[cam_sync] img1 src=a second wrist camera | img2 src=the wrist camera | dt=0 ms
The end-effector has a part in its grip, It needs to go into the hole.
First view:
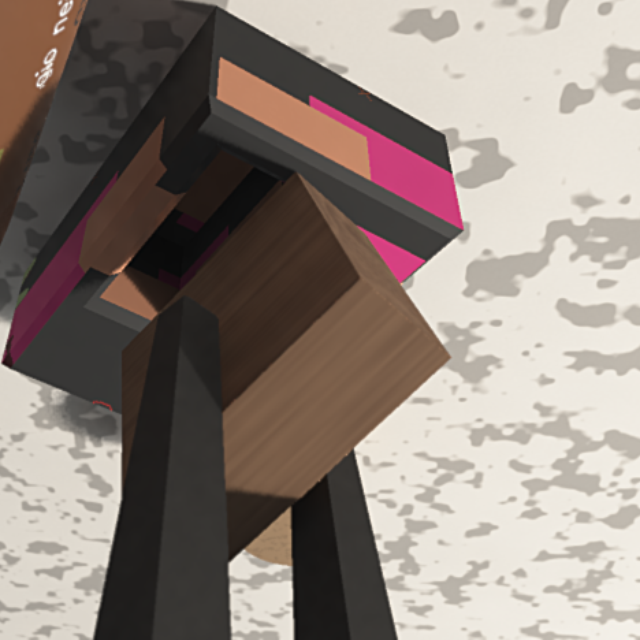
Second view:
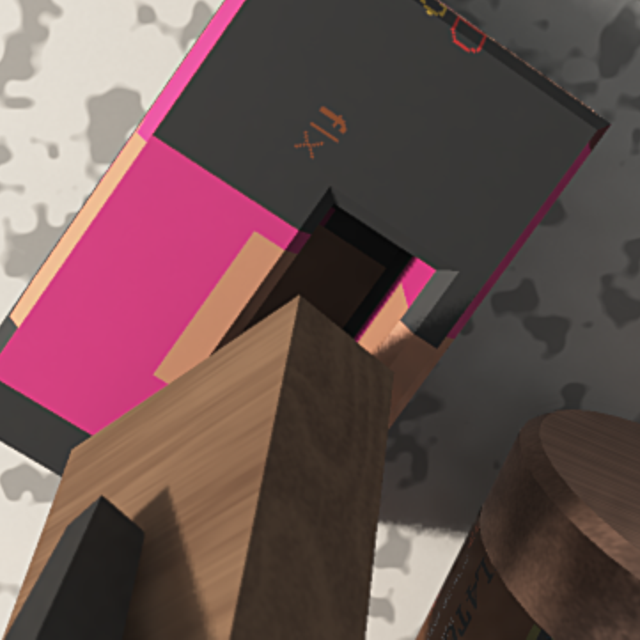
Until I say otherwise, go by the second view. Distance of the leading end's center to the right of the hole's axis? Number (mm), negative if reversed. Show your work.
Leading end at [227, 411], hole at [293, 370]
Gap along the axis ≈ 9.3 mm
Pushed straight in, it lands at [230, 381]
Its miss has a component of 62.4 px to the left
Scale that way ≈ 7.92 px/mm
Offset = 62.4 / 7.92 = 7.9 mm
So: -7.9
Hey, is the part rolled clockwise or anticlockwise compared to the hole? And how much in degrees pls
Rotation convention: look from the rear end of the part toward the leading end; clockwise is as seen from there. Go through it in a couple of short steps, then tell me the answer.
Across its leading end, its midline runs from [179, 376] to [273, 446]
Matched to the hole, that would run from [172, 382] to [280, 440]
So it's rolled about 12° clockwise
So: 12 degrees clockwise
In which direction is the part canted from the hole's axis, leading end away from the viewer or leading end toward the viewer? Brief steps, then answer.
Leading end at [227, 411]
20 mm back along its center line: [192, 553]
If it were straight, that would be at [218, 491]
The difference has a component of 71.4 px away from the viewer
At about 8.79 px/mm, that's 71.4 / 8.79 = 8.1 mm
Its rear end leans asin(8.1 / 20) = 24° that way, so its leading end points toward the viewer
So: Toward
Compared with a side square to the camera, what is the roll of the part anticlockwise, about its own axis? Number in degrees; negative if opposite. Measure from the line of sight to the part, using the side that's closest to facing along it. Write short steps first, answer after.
Across its leading end, its midline runs from [179, 376] to [273, 446]
Square to the camera, that would run from [164, 397] to [289, 425]
So it's rolled about 33° clockwise
So: -33
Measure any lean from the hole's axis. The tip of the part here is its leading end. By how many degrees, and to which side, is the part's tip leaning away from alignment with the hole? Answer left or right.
7 degrees, right
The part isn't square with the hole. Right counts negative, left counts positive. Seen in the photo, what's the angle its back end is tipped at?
7°
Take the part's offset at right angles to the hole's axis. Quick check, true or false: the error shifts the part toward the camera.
False
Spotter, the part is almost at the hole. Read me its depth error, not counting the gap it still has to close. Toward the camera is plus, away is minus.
-1.6 mm
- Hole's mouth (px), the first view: [195, 257]
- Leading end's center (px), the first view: [241, 293]
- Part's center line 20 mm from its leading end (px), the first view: [257, 348]
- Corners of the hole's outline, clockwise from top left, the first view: [220, 158], [306, 202], [174, 339], [98, 305]
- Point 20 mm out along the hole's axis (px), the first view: [187, 349]
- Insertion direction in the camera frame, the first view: [0.09, -0.69, 0.72]
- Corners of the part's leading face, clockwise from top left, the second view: [72, 449], [299, 294], [394, 371], [164, 512]
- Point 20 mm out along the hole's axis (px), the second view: [294, 439]
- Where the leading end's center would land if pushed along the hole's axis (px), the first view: [242, 252]
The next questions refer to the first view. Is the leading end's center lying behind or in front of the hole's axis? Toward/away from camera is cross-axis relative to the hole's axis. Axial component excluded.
In front
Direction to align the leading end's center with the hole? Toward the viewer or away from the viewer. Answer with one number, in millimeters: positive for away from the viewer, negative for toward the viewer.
1.9
